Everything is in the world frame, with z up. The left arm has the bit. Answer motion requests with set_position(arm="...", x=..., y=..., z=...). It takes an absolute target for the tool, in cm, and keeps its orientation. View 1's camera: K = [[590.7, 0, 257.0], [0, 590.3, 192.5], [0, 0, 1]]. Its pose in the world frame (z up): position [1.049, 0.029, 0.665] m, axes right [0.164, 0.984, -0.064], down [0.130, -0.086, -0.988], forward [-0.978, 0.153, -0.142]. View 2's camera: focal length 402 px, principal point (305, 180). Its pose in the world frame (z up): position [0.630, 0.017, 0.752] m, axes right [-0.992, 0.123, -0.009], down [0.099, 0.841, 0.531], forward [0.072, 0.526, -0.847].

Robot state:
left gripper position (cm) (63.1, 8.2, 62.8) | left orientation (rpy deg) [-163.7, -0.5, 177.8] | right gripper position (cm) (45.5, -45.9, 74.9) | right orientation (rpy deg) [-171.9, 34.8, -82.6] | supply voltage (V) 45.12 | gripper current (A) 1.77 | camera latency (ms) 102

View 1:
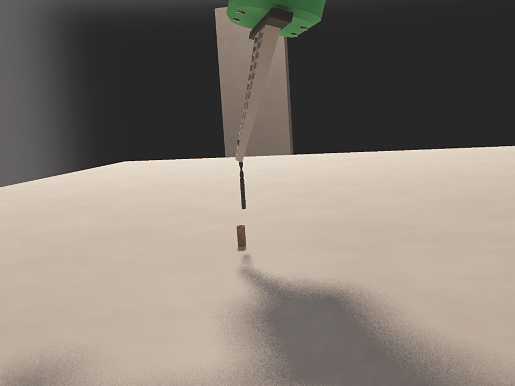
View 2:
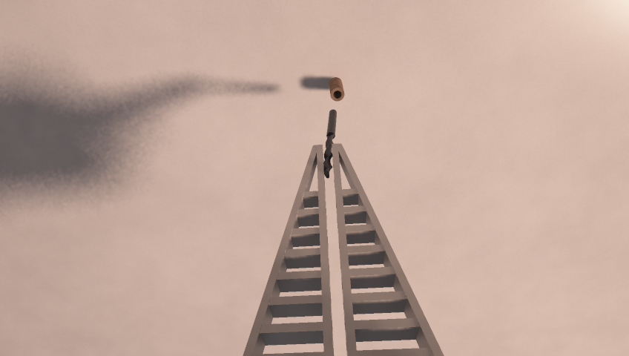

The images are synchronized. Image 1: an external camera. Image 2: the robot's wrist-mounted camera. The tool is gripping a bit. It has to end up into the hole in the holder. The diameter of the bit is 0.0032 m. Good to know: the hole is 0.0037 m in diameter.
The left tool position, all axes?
(63.1, 8.2, 62.8)
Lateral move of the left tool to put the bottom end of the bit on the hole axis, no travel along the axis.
set_position(arm="left", x=62.8, y=7.9, z=62.8)
